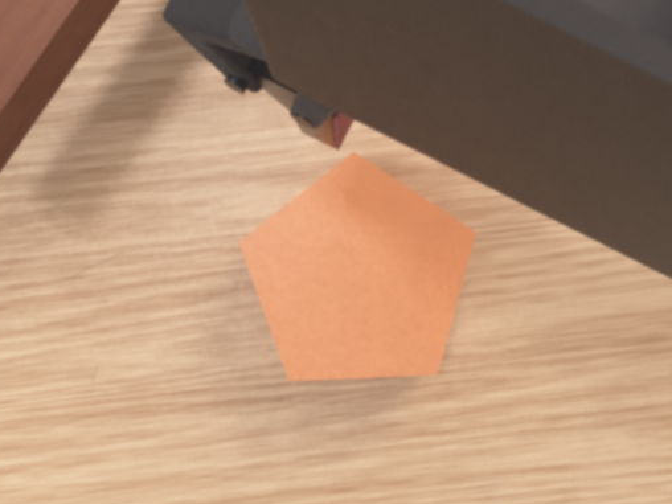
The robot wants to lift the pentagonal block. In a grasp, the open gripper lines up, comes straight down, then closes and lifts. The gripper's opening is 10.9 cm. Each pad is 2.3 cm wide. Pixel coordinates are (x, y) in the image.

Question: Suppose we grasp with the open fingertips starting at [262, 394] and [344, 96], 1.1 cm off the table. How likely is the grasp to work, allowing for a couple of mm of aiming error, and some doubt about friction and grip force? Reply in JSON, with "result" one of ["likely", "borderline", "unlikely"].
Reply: {"result": "likely"}
